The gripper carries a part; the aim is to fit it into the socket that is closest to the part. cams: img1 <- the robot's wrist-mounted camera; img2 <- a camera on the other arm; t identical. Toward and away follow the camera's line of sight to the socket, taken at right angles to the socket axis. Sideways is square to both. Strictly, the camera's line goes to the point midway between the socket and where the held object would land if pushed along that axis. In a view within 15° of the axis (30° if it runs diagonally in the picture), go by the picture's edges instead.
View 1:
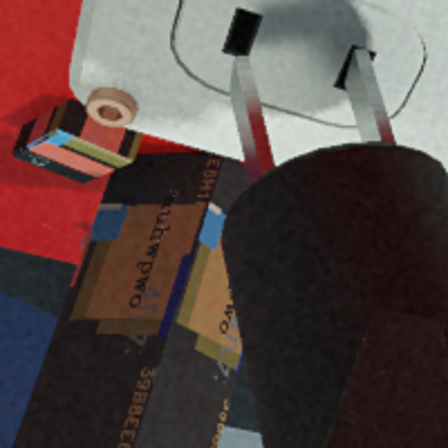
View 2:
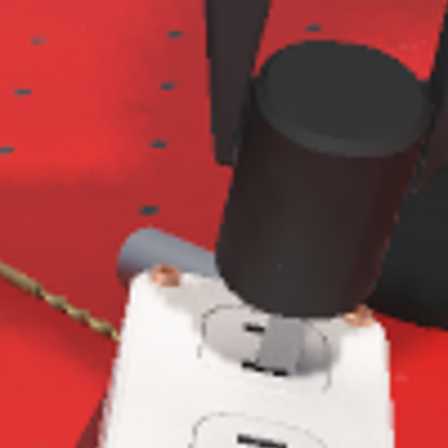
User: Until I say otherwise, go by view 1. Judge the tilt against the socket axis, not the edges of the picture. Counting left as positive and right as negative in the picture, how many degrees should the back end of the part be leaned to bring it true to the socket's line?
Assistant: 23°

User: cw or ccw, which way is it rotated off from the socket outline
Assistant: ccw

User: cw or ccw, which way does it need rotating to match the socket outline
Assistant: cw

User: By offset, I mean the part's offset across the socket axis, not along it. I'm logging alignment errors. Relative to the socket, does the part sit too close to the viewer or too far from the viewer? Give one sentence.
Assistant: It sits too close to the viewer.

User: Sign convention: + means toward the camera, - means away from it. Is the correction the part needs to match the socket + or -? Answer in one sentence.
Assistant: The correction is -.

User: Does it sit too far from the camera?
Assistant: No.

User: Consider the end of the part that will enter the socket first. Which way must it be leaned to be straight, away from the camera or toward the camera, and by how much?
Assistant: Away from the camera, 4°

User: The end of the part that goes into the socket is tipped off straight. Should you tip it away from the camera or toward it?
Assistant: away

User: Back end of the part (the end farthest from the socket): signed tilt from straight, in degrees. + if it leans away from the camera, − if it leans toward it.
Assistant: 4°
